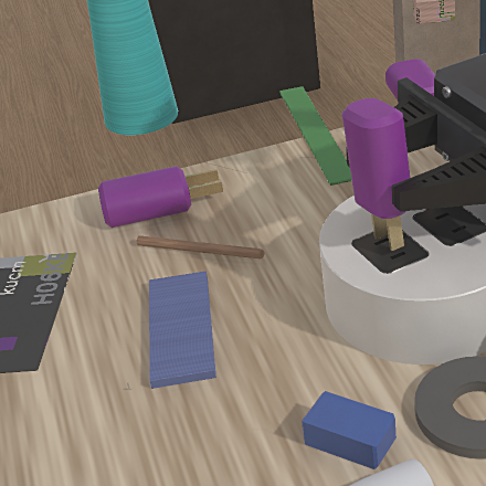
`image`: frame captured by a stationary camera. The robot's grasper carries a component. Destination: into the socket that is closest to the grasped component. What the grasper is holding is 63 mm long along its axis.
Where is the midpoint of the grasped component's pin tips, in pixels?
(389, 242)

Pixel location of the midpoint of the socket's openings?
(389, 248)

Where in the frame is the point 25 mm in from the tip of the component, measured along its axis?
(382, 192)

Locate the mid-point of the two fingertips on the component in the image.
(372, 178)

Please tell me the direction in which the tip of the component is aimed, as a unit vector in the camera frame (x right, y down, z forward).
[0.13, 0.87, 0.47]

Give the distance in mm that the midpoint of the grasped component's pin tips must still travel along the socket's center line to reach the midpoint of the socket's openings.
2.9 mm

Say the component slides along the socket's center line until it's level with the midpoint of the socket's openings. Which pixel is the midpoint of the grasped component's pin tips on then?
(389, 248)

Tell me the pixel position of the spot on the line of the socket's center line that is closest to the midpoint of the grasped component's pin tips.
(389, 242)

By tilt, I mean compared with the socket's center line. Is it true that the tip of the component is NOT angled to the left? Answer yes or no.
yes

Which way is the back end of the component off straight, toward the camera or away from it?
Away from the camera, by 5.3°.

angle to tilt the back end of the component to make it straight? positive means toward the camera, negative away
+5.3°

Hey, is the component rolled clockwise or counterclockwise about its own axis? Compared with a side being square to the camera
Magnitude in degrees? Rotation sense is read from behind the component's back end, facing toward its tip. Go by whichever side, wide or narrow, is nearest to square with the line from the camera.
28.5° counterclockwise
